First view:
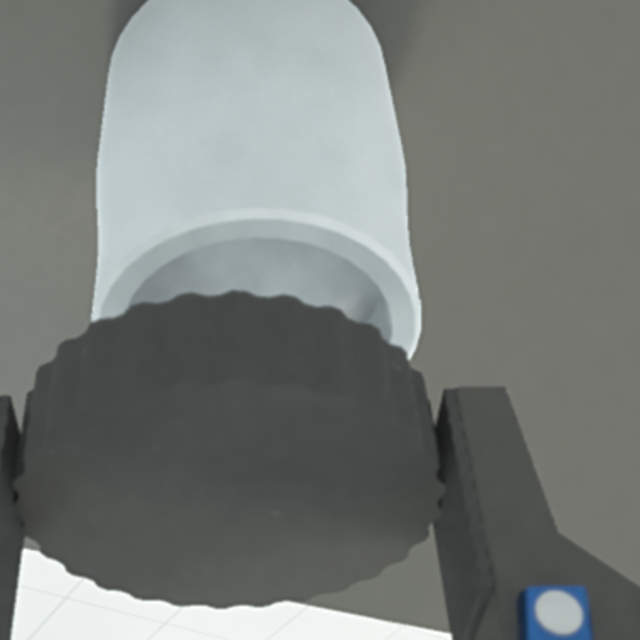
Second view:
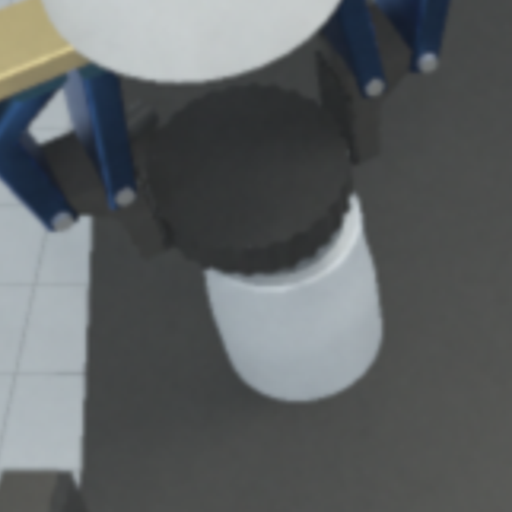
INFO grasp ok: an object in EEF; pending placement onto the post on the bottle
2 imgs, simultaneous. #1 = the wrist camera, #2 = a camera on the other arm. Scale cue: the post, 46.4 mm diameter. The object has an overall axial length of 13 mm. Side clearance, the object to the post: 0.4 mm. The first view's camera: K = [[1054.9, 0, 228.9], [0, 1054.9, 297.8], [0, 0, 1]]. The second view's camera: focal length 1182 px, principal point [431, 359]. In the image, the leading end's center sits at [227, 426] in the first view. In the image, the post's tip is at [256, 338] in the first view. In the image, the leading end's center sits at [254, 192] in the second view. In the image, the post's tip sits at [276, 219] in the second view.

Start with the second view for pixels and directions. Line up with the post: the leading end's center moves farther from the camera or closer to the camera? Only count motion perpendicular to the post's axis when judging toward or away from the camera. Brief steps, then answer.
The second view: leading end at [254, 192], post at [276, 219]
The first view: leading end at [227, 426], post at [256, 338]
Let g be the gap along the axis, d the offset away from the second view's camera, and s the offset to the right in the second view
s ≈ -4.0 mm
In the second view it looks 8.2 mm out along the axis: 0.61 g + 0.79 d + 0.01 s = 8.2
In the first view it looks 11.4 mm out along the axis: 0.74 g - 0.65 d + 0.19 s = 11.4
Solving: g = 15.3 mm, d = -1.3 mm
=> Farther

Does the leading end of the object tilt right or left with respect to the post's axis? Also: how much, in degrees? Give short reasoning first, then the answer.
Leading end at [254, 192]
10 mm back along its center line: [248, 169]
If it were straight, that would be at [248, 168]
The difference has a component of 0.5 px right
At about 3.91 px/mm, that's 0.5 / 3.91 = 0.1 mm
Its back end leans asin(0.1 / 10) = 1° that way, so its leading end points left
=> Left, 1°

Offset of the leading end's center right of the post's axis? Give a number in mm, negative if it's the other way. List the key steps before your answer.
Leading end at [254, 192], post at [276, 219]
Gap along the axis ≈ 15.2 mm
Pushed straight on, it lands at [263, 226]
Its miss has a component of 14.5 px left
Scale that way ≈ 3.63 px/mm
Offset = 14.5 / 3.63 = 4.0 mm
=> -4.0

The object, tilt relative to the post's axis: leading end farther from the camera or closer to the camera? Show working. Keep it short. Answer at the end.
If it were straight, the object would be seen about 39° from end-on
It's seen about 37° from end-on
Its back end leans 39 - 37 = 2° closer to the camera, so its leading end points farther from the camera
=> Farther
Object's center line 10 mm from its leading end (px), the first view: [228, 492]
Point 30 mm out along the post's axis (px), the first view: [263, 521]
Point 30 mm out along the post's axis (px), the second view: [259, 149]
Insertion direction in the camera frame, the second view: [0.03, 0.49, 0.87]
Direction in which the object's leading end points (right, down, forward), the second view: [0.01, 0.46, 0.89]
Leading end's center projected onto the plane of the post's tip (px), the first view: [226, 340]
